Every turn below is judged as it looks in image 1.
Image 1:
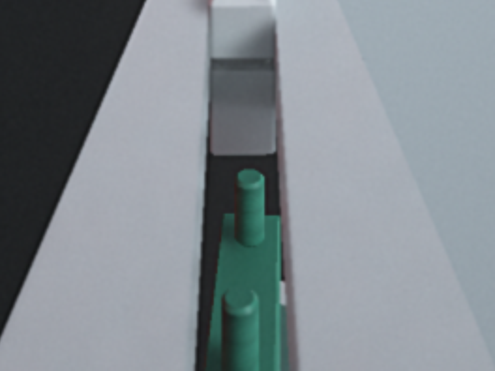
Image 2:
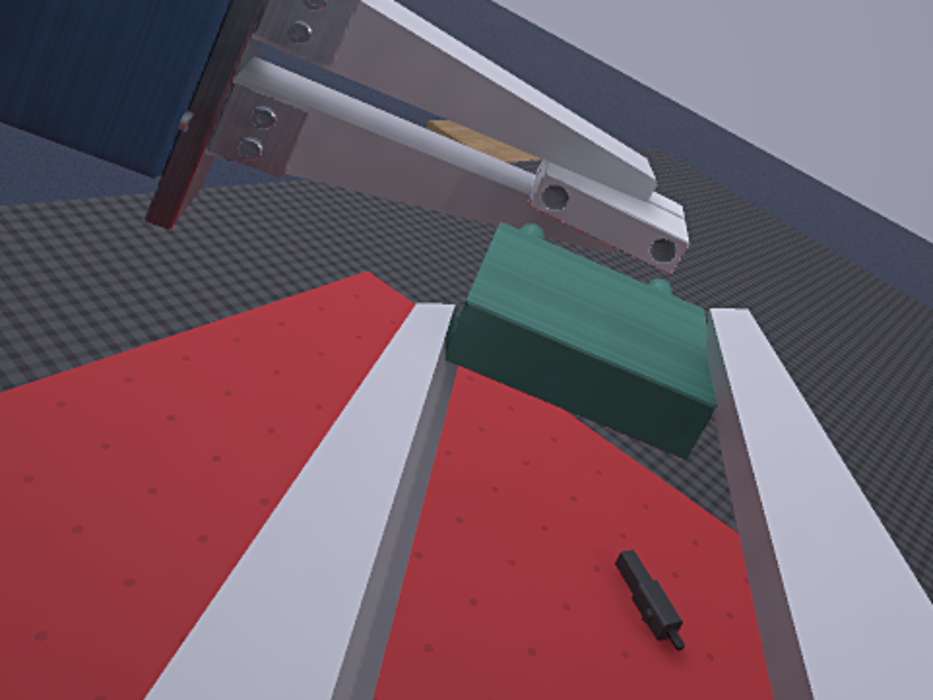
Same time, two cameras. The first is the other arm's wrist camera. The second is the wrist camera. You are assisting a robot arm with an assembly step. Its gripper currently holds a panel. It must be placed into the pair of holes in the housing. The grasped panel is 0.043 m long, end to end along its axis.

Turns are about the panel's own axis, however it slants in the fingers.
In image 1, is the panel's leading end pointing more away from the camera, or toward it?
Toward
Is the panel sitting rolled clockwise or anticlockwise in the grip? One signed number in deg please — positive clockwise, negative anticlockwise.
-22.5
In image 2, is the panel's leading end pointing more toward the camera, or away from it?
Away
